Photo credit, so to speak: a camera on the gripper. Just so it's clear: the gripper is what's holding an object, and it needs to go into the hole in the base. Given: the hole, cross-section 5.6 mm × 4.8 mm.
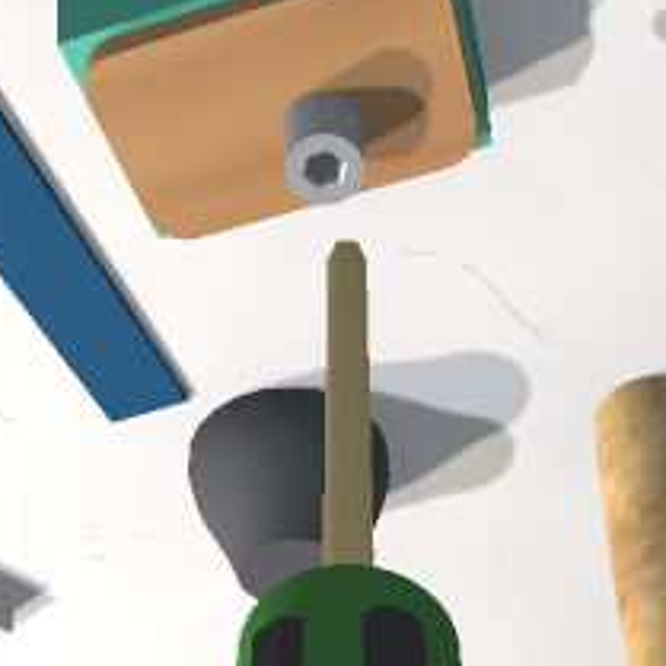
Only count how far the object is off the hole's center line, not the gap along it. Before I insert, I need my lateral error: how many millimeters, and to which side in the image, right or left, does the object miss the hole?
2 mm, right
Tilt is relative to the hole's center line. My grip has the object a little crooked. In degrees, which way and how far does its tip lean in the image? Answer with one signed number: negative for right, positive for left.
-2°
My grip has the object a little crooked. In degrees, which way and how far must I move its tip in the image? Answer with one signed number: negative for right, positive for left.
2°
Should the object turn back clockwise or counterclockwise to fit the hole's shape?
counterclockwise
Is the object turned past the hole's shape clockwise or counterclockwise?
clockwise
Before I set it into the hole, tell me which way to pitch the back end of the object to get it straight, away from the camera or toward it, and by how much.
Away from the camera by 21°
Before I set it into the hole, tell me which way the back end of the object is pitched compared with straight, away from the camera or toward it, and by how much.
Toward the camera by 21°
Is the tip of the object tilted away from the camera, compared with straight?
Yes
